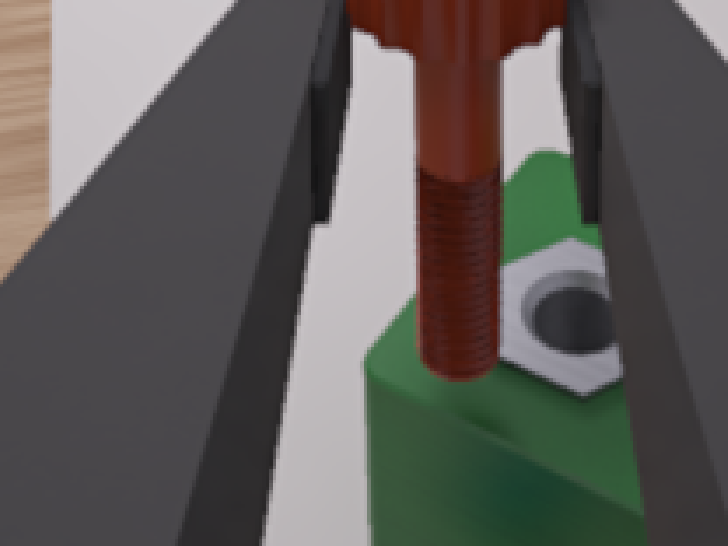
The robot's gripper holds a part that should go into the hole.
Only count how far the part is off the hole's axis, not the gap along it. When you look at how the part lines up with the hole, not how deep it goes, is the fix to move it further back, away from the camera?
Yes
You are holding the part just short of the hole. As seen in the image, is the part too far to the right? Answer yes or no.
No
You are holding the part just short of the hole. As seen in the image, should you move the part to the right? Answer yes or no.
Yes
